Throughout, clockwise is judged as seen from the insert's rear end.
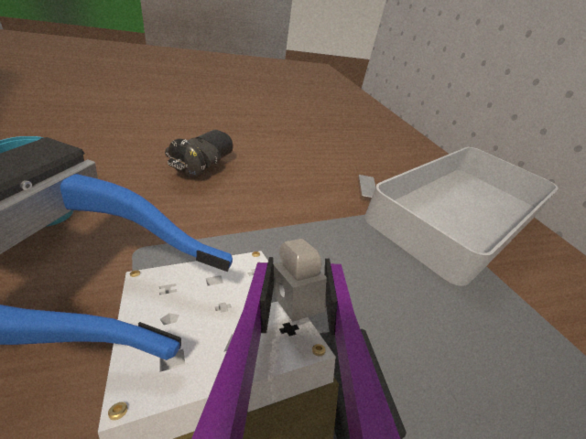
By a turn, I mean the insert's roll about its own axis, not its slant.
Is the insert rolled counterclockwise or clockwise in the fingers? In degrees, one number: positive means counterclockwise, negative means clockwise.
28

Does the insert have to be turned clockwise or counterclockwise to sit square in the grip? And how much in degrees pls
clockwise, 28 degrees
